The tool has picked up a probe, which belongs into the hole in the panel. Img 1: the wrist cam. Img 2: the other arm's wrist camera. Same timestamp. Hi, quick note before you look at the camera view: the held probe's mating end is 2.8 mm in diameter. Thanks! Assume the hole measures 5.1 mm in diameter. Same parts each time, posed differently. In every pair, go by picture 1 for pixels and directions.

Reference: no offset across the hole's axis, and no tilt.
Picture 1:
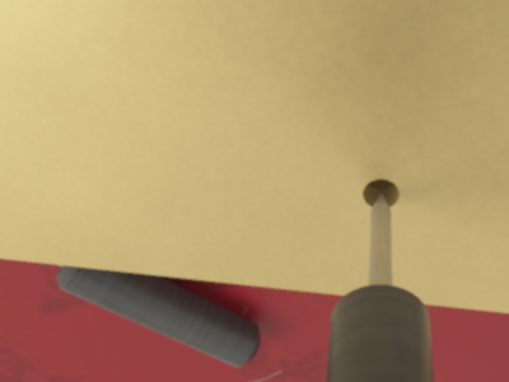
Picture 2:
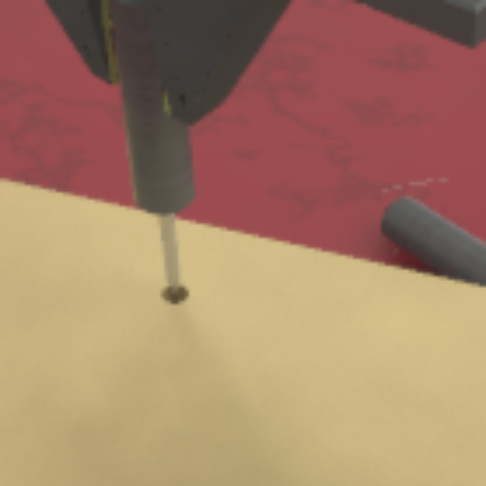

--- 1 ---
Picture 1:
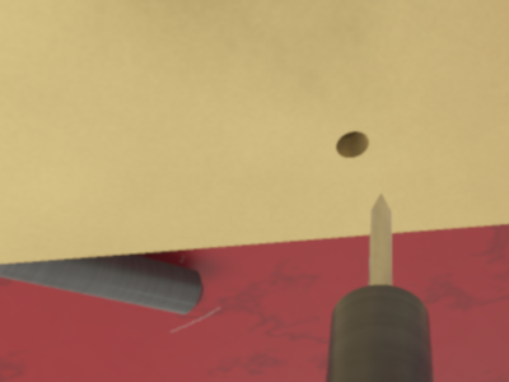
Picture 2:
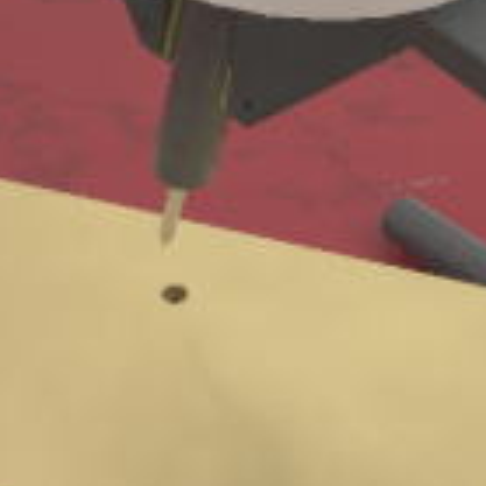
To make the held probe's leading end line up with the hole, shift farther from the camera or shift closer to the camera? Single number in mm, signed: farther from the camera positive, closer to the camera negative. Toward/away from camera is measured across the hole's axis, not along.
-1
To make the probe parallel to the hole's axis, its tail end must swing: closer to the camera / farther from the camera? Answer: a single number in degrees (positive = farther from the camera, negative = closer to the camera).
12
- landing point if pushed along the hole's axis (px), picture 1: [361, 144]
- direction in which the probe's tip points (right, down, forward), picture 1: [0.00, -0.53, 0.85]
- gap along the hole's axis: 11 mm
